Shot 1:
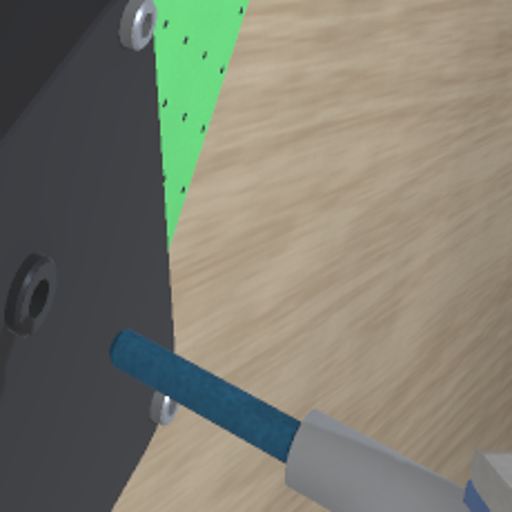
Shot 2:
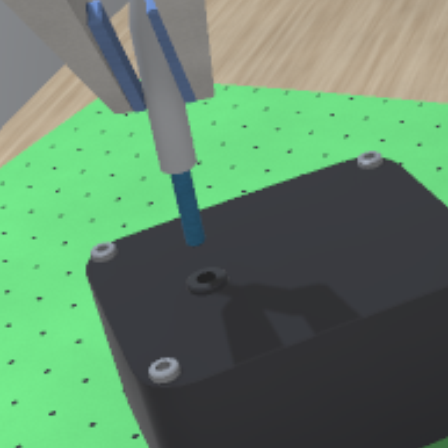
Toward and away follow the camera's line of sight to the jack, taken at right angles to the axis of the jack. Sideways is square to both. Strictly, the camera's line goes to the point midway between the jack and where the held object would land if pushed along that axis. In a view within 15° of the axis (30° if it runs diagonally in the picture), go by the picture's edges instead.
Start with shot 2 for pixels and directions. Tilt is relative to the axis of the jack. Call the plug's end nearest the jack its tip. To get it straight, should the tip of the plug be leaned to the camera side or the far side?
Lean it 3° to the camera side.
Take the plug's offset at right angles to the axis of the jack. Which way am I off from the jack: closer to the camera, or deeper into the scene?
Closer to the camera.
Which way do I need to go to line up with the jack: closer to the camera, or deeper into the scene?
Deeper into the scene.
